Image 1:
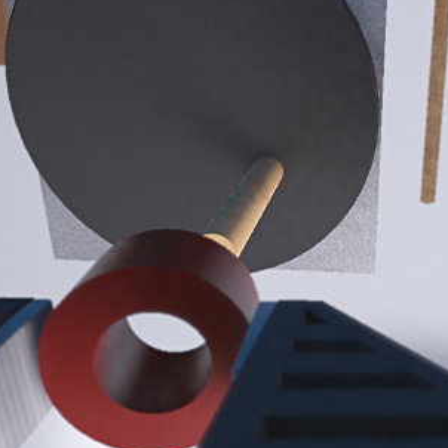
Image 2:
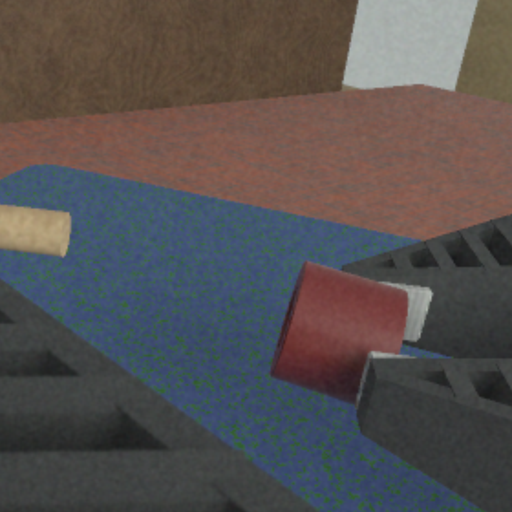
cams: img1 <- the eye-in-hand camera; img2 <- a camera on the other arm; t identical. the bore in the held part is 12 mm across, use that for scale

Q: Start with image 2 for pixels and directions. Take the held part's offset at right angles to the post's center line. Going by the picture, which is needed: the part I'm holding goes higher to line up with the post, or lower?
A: higher

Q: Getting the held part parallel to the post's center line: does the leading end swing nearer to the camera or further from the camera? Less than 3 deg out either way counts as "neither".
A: Nearer

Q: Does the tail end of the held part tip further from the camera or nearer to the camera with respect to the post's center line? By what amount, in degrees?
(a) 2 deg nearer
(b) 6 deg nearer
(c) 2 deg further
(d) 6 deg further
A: b

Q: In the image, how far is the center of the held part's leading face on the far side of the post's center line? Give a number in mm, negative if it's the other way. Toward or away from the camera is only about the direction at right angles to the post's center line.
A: -1

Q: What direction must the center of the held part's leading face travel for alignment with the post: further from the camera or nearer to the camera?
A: Further

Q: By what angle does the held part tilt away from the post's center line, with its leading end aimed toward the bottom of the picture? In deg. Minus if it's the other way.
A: -10

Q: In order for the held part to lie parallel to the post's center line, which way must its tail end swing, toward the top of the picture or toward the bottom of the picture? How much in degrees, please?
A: 10 deg up
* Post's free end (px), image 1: (214, 254)
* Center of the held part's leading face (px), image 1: (174, 310)
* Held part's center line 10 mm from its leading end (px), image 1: (163, 337)
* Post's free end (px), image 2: (65, 234)
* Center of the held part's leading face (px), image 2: (287, 318)
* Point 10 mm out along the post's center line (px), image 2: (116, 240)
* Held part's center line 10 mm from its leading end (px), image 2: (341, 335)
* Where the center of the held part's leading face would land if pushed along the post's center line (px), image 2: (57, 288)
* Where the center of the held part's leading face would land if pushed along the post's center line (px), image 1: (238, 212)
